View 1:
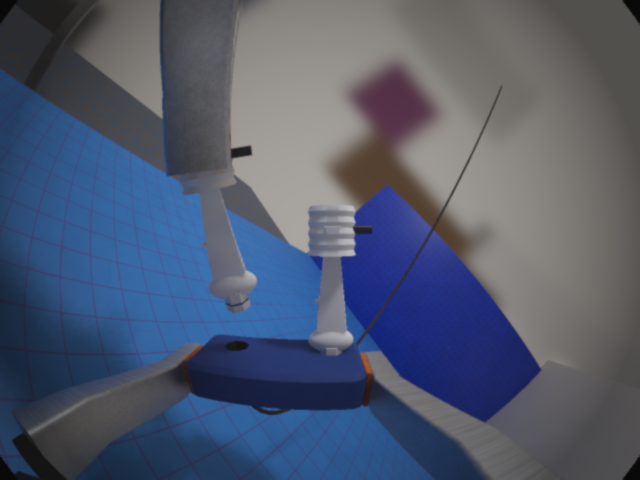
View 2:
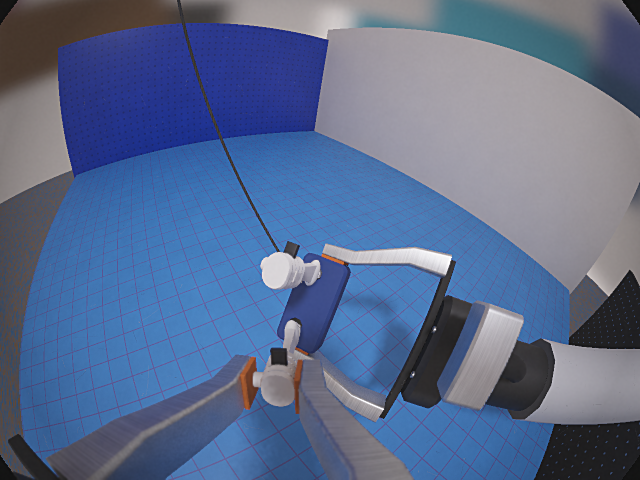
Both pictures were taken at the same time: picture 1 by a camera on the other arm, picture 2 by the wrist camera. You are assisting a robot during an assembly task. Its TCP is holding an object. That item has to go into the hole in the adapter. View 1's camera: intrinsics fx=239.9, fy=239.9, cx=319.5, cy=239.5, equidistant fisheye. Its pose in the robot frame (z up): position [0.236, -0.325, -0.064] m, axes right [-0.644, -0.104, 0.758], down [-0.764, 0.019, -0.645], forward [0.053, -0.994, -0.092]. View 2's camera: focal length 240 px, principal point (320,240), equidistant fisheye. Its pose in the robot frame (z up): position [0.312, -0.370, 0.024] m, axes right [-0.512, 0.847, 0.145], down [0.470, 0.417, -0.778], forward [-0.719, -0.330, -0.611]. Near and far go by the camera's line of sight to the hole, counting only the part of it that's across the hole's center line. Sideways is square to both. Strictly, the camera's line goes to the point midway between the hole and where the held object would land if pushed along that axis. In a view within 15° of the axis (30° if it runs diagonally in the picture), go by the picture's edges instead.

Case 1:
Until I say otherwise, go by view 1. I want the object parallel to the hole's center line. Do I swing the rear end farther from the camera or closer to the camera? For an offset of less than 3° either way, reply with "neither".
Farther
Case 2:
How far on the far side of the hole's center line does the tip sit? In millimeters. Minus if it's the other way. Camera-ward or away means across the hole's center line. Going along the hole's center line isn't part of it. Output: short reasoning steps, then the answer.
View 1: tip at (239,306), hole at (236,345)
View 2: tip at (293,327), hole at (295,324)
Let g be the gap along the axis, d the offset away from view 1's camera, and s the offset to the right in view 1
s ≈ 2.6 mm
In view 1 it looks 15.7 mm out along the axis: 0.9 g + 0.43 d - 0.01 s = 15.7
In view 2 it looks 1.9 mm out along the axis: 0.43 g + 0.79 d - 0.43 s = 1.9
Solving: g = 21.1 mm, d = -7.7 mm
Final answer: -7.7
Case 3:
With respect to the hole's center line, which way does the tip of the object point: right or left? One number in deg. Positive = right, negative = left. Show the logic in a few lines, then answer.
Tip at (239,306)
50 mm back along its center line: (207,178)
If it were straight, that would be at (238,179)
The difference has a component of 28.5 px left
At about 2.71 px/mm, that's 28.5 / 2.71 = 10.5 mm
Its rear end leans asin(10.5 / 50) = 12° that way, so its tip points right
Final answer: 12
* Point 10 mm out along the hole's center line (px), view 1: (234,325)
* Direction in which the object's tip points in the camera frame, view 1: [0.09, 0.93, 0.37]
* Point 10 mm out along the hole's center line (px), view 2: (289,327)
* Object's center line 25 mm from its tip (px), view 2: (288,346)
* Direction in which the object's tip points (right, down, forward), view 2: [0.00, -0.06, 1.00]
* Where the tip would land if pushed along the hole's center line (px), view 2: (305,322)
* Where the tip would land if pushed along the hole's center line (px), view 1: (243,353)
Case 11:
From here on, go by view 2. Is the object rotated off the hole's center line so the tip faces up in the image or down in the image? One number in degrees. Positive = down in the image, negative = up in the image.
-19
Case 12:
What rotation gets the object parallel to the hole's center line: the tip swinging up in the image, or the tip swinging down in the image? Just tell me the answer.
Down
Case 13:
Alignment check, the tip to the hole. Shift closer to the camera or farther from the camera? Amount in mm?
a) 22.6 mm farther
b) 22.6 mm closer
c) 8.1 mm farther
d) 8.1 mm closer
c
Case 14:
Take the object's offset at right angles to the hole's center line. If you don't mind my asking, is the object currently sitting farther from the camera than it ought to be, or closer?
closer
